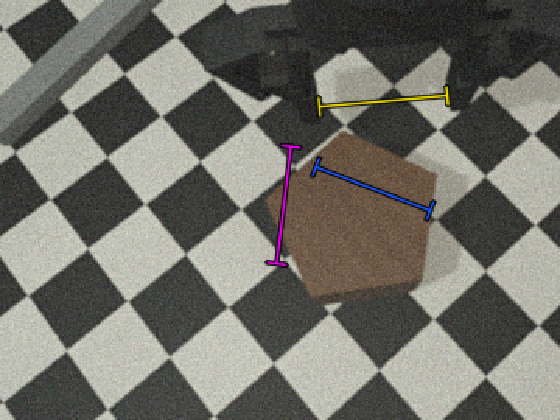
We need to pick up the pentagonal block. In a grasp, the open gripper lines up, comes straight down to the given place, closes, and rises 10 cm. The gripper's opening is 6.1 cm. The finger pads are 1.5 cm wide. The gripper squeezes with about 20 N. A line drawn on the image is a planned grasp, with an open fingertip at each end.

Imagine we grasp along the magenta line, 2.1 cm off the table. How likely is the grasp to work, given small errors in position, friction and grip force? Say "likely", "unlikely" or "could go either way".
unlikely
